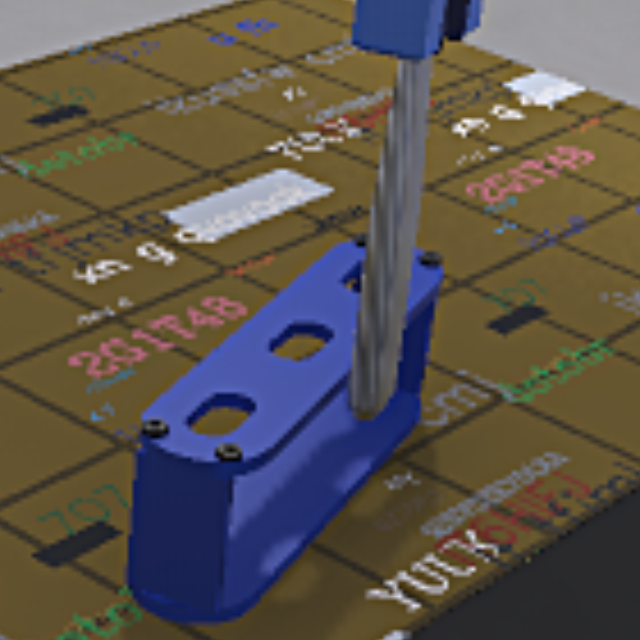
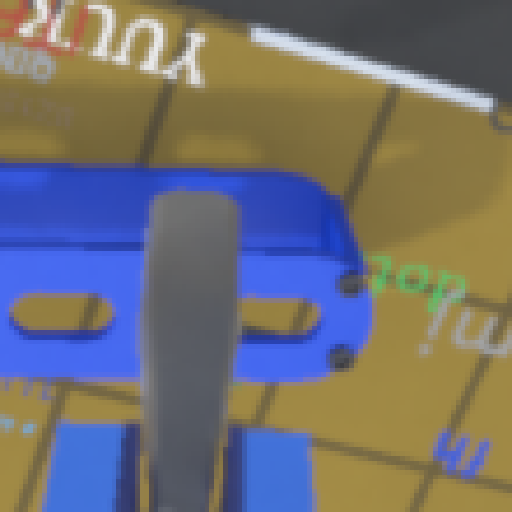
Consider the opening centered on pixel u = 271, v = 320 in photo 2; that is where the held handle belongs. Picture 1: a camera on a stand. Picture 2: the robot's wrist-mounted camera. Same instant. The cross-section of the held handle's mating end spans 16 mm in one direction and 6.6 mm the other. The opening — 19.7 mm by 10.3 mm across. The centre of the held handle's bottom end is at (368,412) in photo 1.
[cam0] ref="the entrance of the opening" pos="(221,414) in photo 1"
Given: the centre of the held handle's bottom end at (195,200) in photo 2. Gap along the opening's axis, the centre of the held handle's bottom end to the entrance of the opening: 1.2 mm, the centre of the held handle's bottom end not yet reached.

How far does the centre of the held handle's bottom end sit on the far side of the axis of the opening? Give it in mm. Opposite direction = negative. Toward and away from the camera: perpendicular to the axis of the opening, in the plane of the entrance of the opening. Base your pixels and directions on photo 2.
-28.8
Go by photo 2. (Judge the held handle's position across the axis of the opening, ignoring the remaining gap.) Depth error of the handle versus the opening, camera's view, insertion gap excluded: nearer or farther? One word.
nearer
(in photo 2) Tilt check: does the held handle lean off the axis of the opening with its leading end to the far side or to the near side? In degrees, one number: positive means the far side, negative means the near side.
-1
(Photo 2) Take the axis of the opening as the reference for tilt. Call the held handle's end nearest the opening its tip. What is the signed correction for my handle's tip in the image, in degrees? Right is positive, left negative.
-6°
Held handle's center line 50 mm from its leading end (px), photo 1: (400,174)
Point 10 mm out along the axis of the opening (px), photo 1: (225,370)
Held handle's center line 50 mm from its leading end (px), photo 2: (187,354)
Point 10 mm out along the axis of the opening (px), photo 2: (278,348)
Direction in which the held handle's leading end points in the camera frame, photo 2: [-0.01, -0.45, 0.89]
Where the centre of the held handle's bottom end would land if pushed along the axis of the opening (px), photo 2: (195,197)
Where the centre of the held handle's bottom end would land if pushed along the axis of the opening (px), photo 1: (367,417)
